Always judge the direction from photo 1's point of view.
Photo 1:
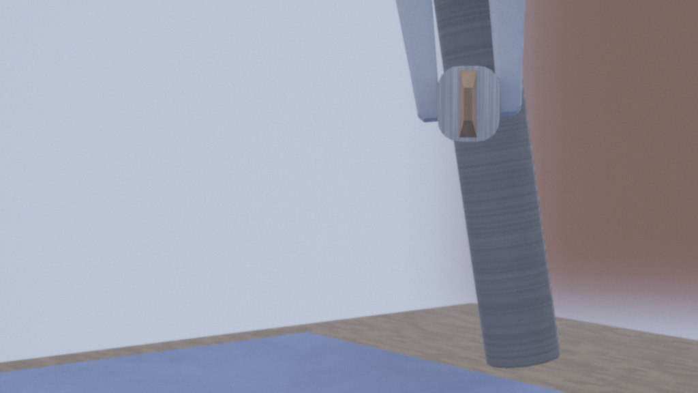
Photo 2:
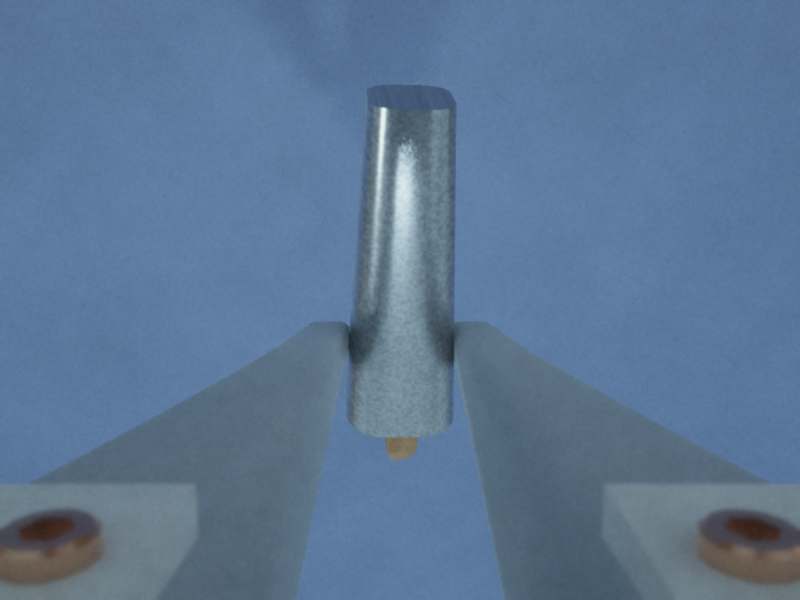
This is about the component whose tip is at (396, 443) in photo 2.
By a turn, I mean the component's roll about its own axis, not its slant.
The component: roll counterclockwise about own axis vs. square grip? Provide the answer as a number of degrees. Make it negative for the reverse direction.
-4
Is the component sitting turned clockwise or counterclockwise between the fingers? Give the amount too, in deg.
4° clockwise
